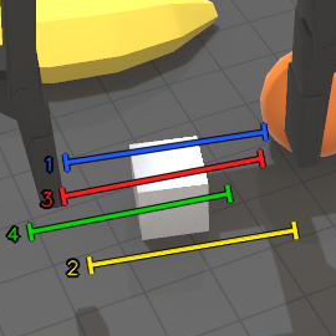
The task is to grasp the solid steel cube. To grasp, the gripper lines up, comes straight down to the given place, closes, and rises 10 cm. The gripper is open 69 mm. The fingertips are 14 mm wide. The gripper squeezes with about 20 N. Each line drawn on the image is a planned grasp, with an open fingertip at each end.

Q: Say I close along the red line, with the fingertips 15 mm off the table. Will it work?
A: Yes
